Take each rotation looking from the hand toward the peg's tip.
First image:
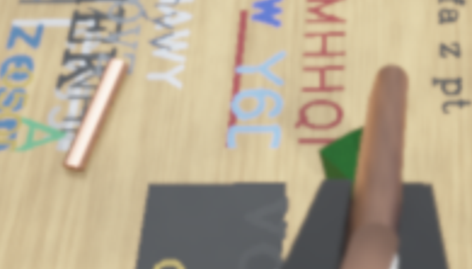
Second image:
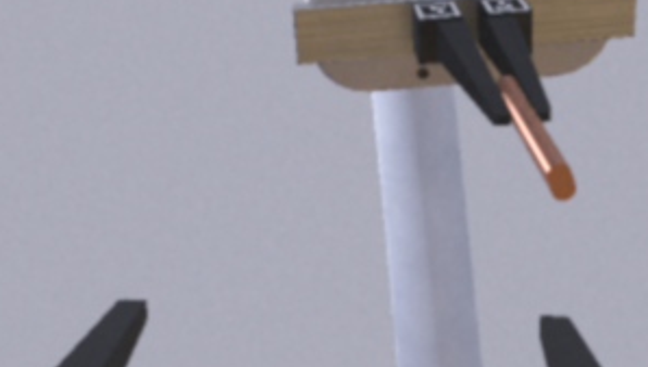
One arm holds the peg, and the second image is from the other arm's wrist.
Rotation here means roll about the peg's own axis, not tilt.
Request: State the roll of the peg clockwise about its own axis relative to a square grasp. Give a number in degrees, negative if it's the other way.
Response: +16
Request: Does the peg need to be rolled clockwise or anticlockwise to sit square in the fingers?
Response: Anticlockwise
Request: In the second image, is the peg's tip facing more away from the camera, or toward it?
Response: Toward
